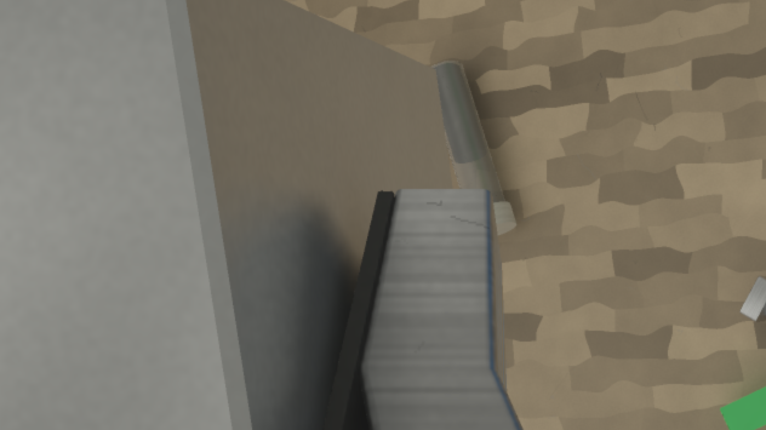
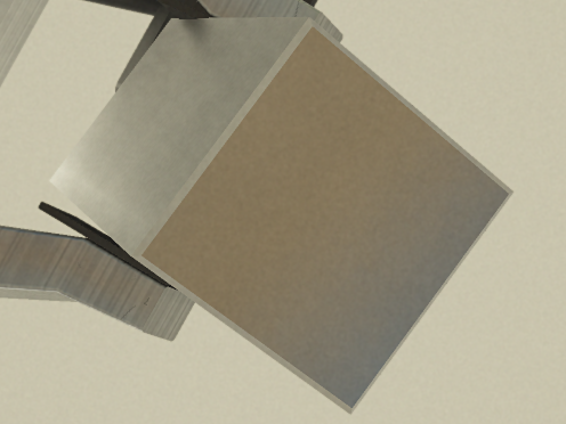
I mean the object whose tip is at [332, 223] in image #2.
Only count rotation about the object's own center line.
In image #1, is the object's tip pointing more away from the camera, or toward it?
Away

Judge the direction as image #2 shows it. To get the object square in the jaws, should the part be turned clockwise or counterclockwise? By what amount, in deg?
Counterclockwise, 8°
